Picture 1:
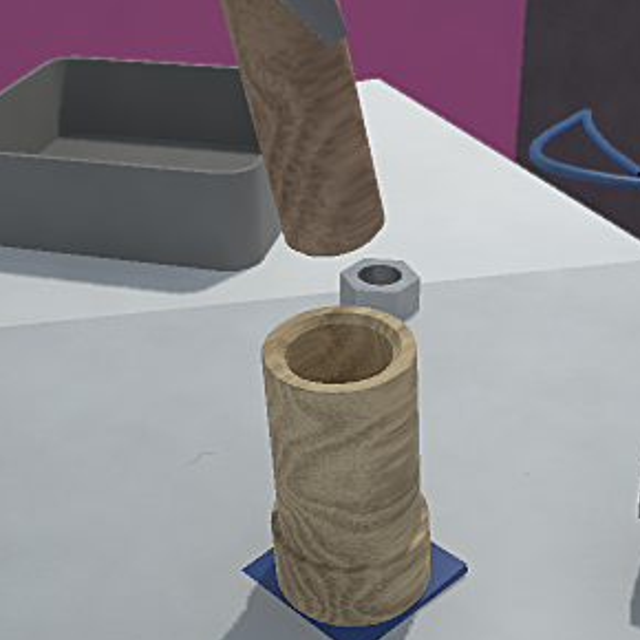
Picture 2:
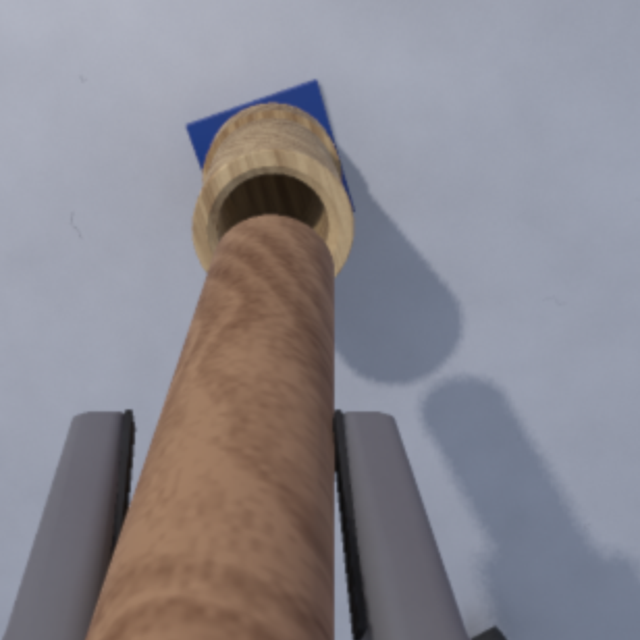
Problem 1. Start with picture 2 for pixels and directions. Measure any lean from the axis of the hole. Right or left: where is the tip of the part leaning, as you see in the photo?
right

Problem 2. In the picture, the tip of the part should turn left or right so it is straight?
left

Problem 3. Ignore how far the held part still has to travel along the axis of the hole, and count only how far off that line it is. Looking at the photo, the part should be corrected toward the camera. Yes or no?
No

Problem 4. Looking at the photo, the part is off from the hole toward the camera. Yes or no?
Yes

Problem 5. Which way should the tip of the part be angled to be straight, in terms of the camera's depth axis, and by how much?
Away from the camera, 8°

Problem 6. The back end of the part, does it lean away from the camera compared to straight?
Yes
